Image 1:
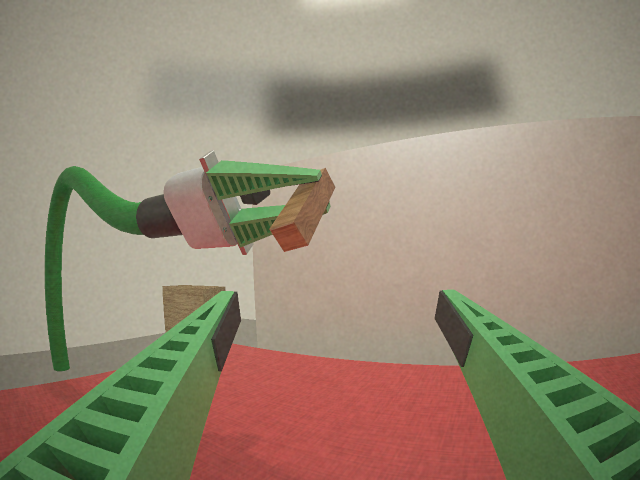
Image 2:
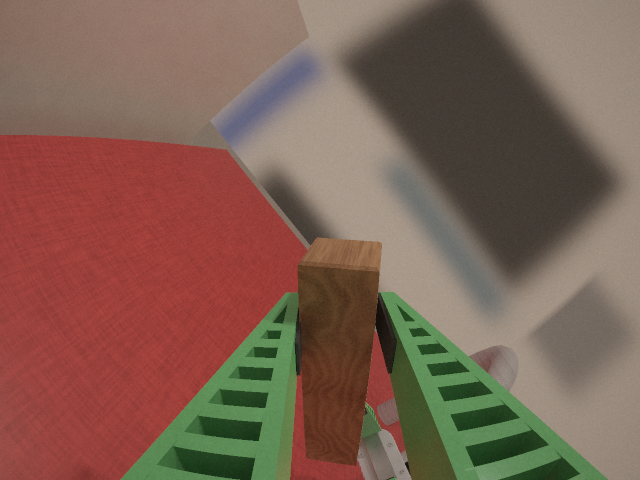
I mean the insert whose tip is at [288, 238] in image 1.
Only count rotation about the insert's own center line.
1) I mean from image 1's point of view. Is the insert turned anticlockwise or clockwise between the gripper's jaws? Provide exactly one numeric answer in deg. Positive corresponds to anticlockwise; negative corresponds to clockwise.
12
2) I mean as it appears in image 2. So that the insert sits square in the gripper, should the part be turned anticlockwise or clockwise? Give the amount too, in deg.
12° anticlockwise
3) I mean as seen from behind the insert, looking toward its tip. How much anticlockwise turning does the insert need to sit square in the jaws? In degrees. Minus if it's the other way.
12
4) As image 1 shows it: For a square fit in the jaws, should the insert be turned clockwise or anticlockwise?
clockwise
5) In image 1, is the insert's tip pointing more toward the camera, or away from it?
toward
